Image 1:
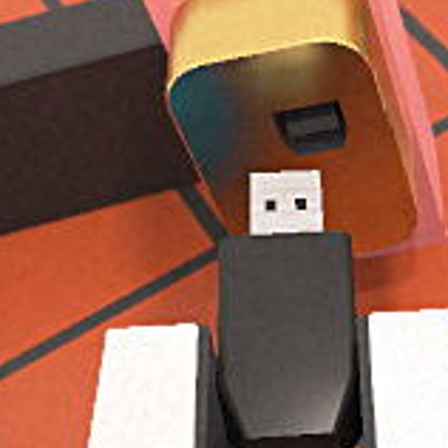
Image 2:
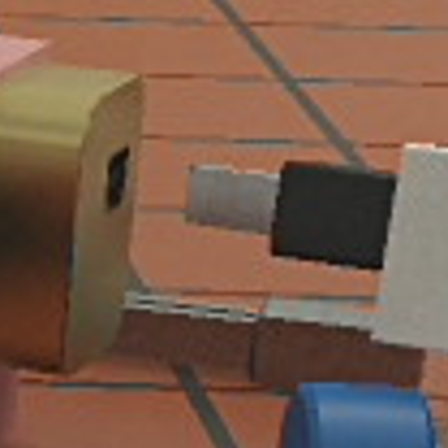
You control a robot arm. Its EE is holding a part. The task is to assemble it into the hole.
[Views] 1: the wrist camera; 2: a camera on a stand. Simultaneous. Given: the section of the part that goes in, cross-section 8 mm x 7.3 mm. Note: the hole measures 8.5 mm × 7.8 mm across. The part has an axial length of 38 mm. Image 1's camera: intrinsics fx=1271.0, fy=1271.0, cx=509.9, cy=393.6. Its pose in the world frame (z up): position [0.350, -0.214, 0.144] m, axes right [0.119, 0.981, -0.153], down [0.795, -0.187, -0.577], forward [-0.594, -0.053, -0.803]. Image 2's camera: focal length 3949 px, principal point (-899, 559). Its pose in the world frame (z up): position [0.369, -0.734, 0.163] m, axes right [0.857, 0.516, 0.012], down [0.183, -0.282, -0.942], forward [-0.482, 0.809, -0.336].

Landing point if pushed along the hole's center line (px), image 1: (286, 131)
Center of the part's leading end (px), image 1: (287, 193)
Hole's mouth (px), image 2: (116, 180)
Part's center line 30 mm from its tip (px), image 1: (292, 391)

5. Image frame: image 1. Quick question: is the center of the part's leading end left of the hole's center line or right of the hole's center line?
Left
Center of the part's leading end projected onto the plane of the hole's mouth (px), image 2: (109, 181)
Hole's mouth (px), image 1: (313, 129)

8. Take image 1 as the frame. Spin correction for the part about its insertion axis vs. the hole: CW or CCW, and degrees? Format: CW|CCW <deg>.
CCW 12

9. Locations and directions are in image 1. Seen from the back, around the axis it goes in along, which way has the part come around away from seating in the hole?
Clockwise
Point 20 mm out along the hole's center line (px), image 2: (271, 202)

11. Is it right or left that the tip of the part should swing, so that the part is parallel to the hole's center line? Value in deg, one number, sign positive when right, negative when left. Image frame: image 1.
0

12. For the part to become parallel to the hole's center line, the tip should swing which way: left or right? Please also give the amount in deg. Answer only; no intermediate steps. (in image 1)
0°
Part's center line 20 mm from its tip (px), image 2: (352, 216)
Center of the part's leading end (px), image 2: (193, 193)
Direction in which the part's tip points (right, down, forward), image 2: [-0.86, -0.18, 0.48]
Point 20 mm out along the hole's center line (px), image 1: (317, 245)

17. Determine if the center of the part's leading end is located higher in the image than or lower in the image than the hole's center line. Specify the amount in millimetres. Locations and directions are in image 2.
Lower, 0.3 mm

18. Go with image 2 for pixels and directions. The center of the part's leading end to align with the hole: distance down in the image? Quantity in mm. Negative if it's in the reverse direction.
-0.3
